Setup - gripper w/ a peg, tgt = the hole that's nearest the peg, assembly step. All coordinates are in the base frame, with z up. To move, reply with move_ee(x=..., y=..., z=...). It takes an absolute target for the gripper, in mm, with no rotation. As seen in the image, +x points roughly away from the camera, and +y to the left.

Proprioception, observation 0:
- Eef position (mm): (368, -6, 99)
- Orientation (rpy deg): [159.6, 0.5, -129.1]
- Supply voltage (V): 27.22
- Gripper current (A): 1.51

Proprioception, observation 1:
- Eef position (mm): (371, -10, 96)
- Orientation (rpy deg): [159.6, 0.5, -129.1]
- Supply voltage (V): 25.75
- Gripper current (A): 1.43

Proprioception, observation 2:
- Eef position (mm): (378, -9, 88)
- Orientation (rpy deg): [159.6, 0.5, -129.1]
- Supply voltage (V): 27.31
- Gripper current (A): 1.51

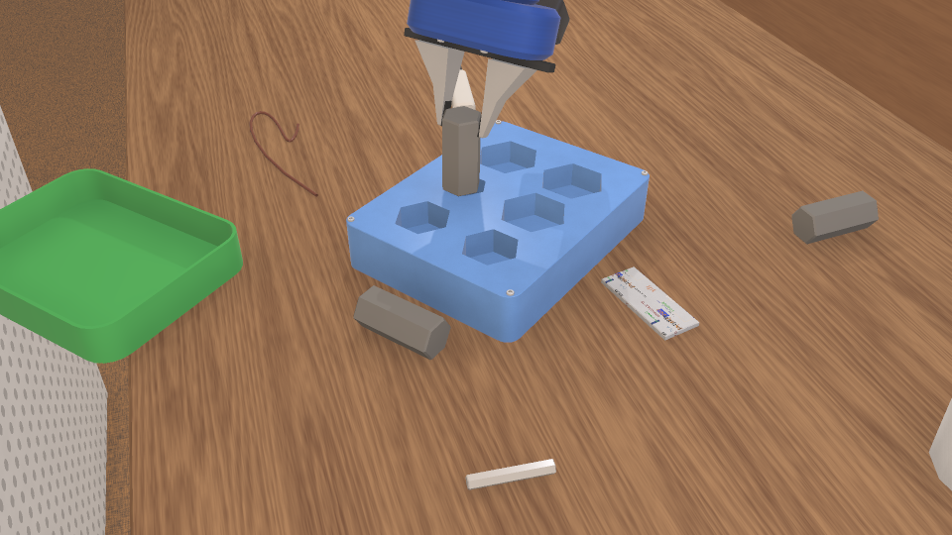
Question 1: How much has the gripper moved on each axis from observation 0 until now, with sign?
(10, -3, -11)
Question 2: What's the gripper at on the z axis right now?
88
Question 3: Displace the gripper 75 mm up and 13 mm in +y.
move_ee(x=378, y=4, z=163)
